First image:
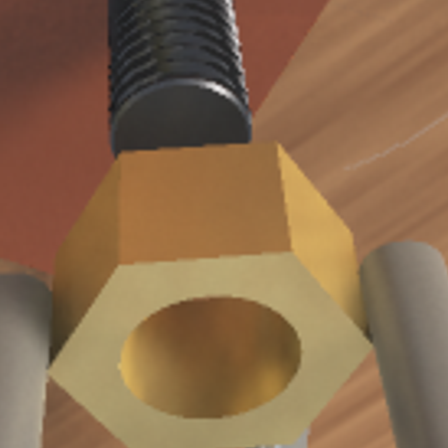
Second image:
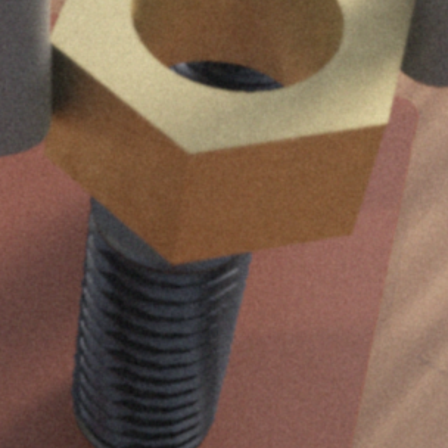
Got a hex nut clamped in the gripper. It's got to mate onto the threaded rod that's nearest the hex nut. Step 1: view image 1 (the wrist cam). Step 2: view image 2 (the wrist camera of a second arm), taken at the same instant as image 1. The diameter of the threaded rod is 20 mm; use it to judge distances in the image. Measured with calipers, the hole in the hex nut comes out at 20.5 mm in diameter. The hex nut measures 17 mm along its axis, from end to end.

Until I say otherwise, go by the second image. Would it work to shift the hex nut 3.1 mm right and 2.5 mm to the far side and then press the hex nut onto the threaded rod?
No. That move goes the wrong way. Tilt the hex nut's tail end 3° to the far side, pivoting on its leading end. Shift the hex nut 3.1 mm left and 2.5 mm to the far side. Then slide it straight on.
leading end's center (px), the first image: x=204, y=241
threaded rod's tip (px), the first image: x=181, y=138
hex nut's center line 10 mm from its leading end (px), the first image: x=208, y=308
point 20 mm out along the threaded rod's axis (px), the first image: x=190, y=251
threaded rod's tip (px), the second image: x=175, y=203
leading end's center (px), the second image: x=216, y=131
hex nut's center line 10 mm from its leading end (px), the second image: x=228, y=64
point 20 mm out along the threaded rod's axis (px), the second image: x=195, y=76
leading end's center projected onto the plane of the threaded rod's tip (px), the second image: x=199, y=224
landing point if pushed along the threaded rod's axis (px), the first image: x=196, y=158
